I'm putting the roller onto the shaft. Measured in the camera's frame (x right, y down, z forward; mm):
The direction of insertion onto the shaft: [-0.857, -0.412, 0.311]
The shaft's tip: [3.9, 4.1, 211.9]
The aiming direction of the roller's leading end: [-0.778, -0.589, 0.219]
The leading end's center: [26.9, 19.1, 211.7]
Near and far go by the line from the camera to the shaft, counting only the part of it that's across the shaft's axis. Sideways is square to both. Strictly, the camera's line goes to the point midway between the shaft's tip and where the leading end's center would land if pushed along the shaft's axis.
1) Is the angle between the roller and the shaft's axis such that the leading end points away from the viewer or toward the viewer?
toward
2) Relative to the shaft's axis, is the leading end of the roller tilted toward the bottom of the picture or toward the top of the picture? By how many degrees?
up, 11°
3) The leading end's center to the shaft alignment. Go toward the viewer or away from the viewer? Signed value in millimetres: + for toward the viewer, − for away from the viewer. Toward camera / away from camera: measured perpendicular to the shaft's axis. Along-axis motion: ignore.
8.3
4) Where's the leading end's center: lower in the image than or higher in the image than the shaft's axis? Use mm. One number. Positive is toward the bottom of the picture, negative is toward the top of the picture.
3.3
